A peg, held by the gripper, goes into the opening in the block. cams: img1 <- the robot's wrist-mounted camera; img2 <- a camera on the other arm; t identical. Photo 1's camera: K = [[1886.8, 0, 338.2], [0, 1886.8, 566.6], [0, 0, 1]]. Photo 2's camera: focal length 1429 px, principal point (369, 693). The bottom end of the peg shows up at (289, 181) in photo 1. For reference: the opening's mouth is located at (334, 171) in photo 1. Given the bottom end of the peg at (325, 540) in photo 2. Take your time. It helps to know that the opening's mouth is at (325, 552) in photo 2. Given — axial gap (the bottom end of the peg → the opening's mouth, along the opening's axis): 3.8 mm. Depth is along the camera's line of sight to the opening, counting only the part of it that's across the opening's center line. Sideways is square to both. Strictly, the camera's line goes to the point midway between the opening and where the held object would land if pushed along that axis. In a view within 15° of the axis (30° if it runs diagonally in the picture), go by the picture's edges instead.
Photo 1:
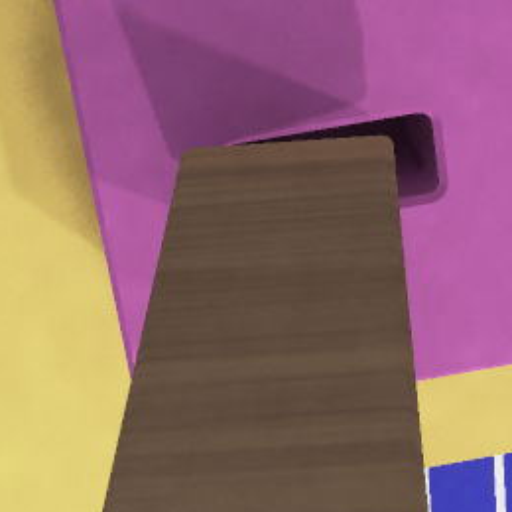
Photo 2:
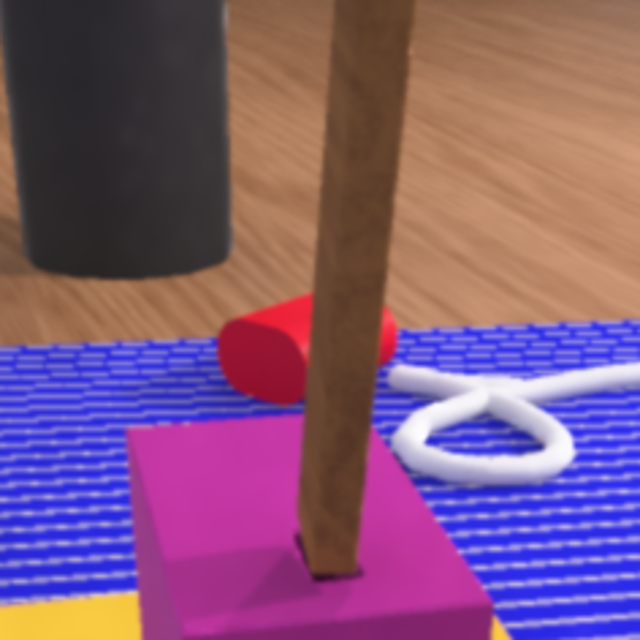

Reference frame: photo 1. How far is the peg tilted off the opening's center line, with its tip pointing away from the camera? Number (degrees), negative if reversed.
-1
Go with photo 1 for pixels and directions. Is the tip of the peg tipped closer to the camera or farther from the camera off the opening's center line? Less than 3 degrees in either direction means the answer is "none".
none
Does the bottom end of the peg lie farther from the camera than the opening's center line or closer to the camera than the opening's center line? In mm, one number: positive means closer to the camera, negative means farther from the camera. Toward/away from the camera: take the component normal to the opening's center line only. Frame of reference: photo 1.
1.7
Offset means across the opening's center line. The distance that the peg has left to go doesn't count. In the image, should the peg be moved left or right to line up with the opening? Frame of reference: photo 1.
Right
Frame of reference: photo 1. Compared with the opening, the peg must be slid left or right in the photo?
Right
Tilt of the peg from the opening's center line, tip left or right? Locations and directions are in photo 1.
right
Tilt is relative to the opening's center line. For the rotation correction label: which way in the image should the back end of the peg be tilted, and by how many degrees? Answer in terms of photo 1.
Right, 8°
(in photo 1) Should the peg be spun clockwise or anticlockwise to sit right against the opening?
anticlockwise
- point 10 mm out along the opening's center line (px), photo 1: (349, 203)
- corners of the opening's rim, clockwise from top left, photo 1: (224, 148), (431, 112), (441, 193), (237, 228)
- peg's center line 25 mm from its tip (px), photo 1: (282, 302)
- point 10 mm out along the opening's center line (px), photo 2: (324, 487)
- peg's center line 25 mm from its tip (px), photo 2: (340, 373)
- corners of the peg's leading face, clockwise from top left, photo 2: (295, 510), (339, 509), (357, 573), (310, 573)
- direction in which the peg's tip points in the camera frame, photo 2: [-0.10, 0.79, 0.61]
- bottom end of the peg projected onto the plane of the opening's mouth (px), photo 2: (325, 565)
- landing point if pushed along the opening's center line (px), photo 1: (284, 169)
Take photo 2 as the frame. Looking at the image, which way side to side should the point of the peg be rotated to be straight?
Right
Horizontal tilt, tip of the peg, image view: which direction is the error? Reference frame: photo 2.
Left
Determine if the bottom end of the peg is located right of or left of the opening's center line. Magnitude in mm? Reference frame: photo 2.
0.1 mm right
